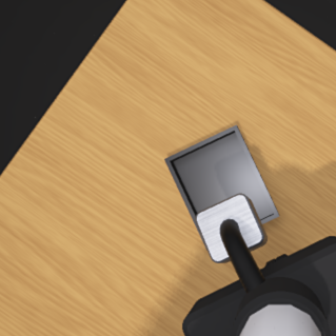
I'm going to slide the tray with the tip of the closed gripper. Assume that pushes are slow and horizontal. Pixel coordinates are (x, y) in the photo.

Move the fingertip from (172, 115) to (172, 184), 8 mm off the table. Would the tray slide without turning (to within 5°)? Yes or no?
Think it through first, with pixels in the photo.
In the photo, it goes mostly down.
The center of mass is at (223, 187).
The push's line passes left of the center of mass.
Pushing down, left of the center of mass, turns it counterclockwise.
Answer: No
